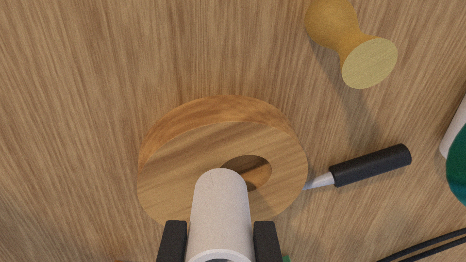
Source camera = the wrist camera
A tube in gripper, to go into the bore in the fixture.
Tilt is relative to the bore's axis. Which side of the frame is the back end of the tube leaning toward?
Left
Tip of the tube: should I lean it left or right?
Left.
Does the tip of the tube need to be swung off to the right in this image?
No.
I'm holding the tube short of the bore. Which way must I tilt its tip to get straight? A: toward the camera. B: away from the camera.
A
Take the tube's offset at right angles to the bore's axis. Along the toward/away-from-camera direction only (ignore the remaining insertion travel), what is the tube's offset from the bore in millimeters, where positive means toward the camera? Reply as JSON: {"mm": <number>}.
{"mm": 4.3}
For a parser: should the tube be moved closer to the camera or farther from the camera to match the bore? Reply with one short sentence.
It should be moved farther from the camera.
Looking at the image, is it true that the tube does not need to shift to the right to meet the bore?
No
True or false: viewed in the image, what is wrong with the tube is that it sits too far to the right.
False
